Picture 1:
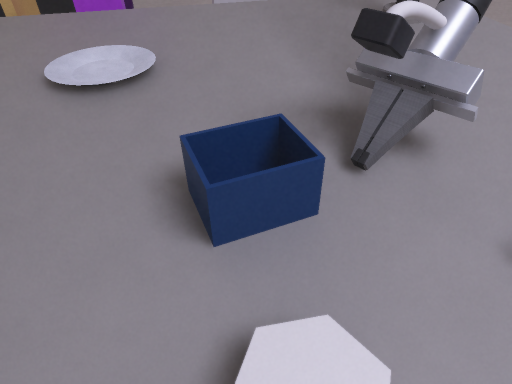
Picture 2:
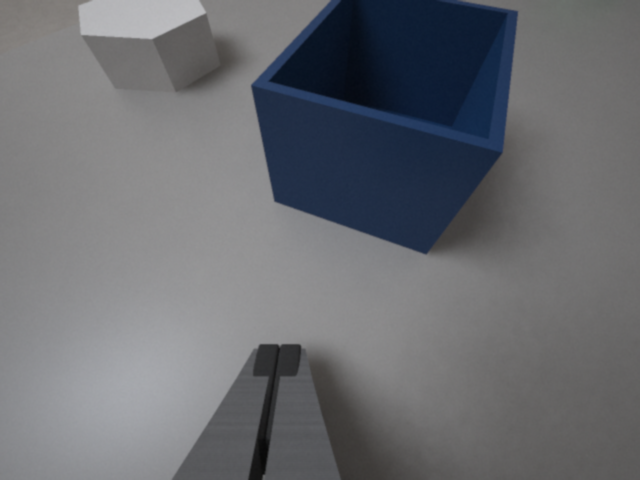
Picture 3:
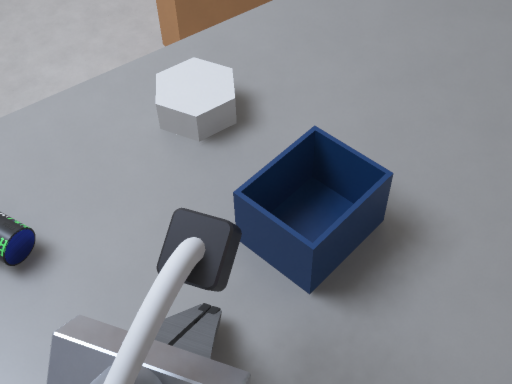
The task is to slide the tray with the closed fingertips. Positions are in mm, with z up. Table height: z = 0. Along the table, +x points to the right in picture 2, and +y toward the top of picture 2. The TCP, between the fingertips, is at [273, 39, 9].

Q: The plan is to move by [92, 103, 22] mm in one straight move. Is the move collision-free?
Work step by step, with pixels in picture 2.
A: Path of the gripper's tip: [281, 360] to [490, 112]
Height above the table: 9 mm to 31 mm
After 64 mm, a finger hits the tray at [411, 211].
Answer: No

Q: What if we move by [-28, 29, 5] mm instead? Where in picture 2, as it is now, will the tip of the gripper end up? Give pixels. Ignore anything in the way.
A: [209, 275]

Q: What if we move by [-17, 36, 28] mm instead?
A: [224, 224]
